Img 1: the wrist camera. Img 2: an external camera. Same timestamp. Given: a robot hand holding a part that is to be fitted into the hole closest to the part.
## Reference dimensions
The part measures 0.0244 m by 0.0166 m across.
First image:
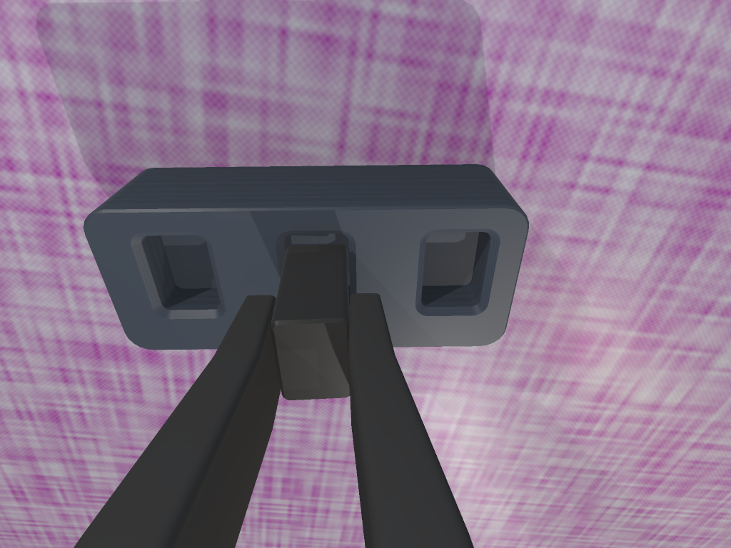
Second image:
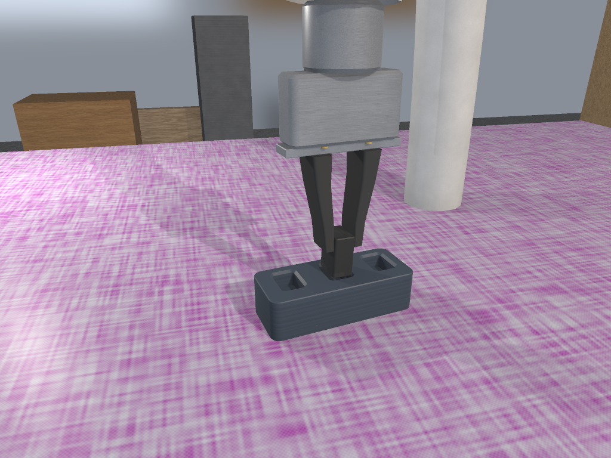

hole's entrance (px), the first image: (318, 276)
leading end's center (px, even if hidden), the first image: (319, 280)
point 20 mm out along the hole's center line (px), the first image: (311, 322)
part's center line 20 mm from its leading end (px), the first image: (316, 326)
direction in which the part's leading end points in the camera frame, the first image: [-0.05, -0.54, 0.84]
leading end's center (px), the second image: (335, 270)
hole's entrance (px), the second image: (334, 270)
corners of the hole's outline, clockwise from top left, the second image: (318, 265), (337, 261), (352, 275), (331, 279)
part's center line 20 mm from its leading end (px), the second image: (337, 247)
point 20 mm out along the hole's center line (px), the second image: (335, 247)
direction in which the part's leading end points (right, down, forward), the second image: [-0.04, 0.92, 0.40]
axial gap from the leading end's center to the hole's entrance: 0.4 mm
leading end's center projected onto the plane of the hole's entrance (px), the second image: (335, 270)
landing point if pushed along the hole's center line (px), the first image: (319, 280)
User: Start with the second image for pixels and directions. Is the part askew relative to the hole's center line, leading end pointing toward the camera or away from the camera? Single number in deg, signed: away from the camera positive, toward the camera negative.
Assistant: -1
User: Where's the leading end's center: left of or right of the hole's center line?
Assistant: right
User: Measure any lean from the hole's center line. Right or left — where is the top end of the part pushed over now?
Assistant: It is pushed over to the right.
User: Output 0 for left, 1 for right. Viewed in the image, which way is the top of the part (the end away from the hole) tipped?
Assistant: 1
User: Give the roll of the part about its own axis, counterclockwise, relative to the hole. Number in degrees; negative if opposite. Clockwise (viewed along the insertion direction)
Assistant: 0
